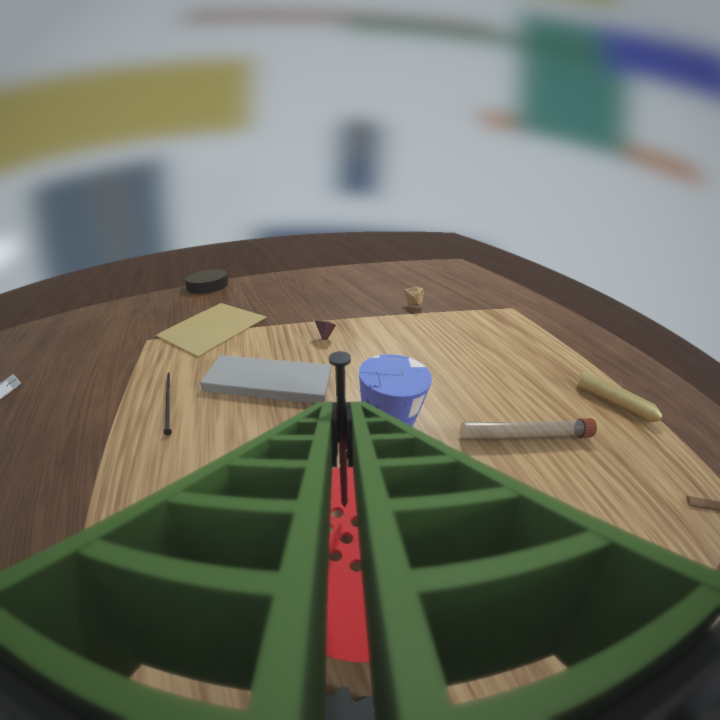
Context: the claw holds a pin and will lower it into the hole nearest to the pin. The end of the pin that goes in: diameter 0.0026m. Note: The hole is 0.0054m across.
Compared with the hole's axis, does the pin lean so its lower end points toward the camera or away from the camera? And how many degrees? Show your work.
Lower end at (344, 507)
50 mm back along its center line: (341, 418)
If it were straight, that would be at (351, 416)
The difference has a component of 2.6 px toward the camera
At about 2.27 px/mm, that's 2.6 / 2.27 = 1.1 mm
Its upper end leans asin(1.1 / 50) = 1° that way, so its lower end points away from the camera
Final answer: away, 1 degree
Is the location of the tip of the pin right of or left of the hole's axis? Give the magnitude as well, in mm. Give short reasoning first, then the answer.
Lower end at (344, 507), hole at (337, 512)
Gap along the axis ≈ 4.9 mm
Pushed straight in, it lands at (344, 513)
Its miss has a component of 6.9 px right
Scale that way ≈ 2.44 px/mm
Offset = 6.9 / 2.44 = 2.8 mm
Final answer: right, 2.8 mm
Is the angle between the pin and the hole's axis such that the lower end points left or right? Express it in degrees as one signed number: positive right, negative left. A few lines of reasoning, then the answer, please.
Lower end at (344, 507)
50 mm back along its center line: (341, 418)
If it were straight, that would be at (351, 416)
The difference has a component of 9.6 px left
At about 3.4 px/mm, that's 9.6 / 3.4 = 2.8 mm
Its upper end leans asin(2.8 / 50) = 3° that way, so its lower end points right
Final answer: +3
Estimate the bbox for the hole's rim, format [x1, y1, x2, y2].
[330, 507, 343, 517]
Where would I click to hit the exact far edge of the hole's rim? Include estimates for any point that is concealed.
(337, 507)
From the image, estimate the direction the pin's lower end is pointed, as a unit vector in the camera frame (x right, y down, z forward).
[0.00, 0.84, 0.54]
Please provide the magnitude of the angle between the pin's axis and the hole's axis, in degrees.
3 degrees
